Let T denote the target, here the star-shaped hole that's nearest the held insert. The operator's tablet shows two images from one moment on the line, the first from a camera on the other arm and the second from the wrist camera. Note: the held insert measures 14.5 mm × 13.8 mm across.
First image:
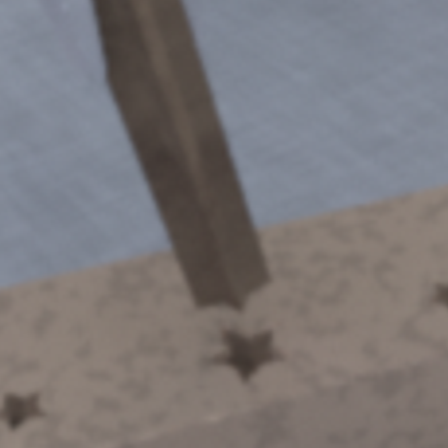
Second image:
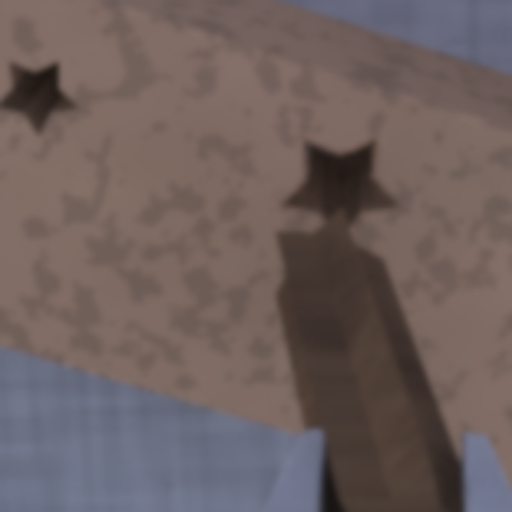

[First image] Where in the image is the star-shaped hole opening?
(247, 349)
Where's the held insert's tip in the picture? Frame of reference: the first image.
(231, 288)
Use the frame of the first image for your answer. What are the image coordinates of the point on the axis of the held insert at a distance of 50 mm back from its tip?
(143, 40)
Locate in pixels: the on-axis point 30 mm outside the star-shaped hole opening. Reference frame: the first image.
(227, 214)
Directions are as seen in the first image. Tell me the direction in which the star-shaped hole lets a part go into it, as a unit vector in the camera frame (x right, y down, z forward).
[0.01, 0.73, 0.69]
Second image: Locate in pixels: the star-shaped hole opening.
(339, 189)
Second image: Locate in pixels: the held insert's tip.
(323, 260)
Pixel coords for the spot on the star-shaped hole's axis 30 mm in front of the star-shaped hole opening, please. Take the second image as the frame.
(335, 276)
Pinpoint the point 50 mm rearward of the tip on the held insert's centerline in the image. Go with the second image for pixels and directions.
(383, 465)
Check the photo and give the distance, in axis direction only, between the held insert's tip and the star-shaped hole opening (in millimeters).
9.7 mm
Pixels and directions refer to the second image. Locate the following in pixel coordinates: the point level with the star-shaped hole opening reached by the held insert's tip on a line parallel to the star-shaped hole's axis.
(325, 233)
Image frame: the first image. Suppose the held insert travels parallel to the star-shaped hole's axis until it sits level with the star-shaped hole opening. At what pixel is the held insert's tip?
(237, 328)
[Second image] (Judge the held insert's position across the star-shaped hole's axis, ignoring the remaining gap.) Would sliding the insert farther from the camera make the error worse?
Yes
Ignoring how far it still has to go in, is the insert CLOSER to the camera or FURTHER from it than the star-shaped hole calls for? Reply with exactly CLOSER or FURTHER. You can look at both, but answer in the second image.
FURTHER
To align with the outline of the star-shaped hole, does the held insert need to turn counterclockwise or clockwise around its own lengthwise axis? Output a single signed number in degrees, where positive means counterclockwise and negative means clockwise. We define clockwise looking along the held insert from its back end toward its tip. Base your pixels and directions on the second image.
-18
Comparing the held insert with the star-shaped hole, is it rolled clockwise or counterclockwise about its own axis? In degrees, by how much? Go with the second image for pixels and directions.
Counterclockwise, 18 degrees
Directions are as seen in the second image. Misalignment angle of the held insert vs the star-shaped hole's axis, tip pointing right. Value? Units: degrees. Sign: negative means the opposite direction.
-8
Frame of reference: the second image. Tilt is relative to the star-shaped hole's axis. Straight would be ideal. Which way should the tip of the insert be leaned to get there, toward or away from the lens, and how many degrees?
Away from the lens, 2°
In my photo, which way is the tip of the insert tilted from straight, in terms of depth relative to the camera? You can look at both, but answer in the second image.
Toward the camera
